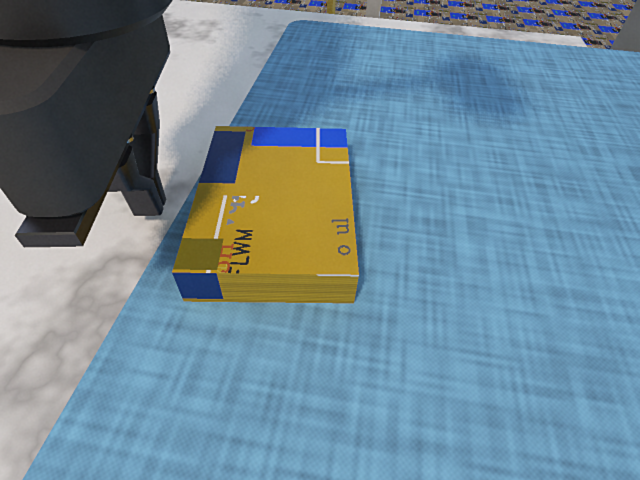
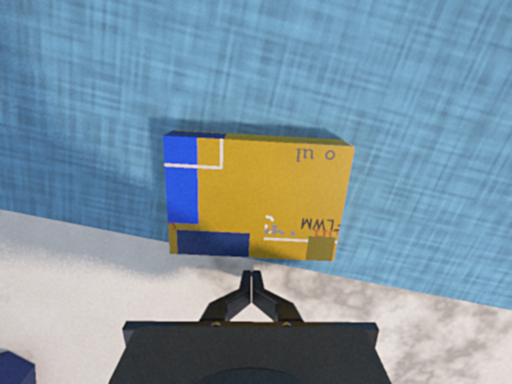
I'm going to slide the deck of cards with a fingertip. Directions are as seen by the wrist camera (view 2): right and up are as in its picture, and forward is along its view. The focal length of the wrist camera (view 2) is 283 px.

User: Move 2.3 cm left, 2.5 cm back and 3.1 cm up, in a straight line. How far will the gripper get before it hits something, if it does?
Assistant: About 2.2 cm
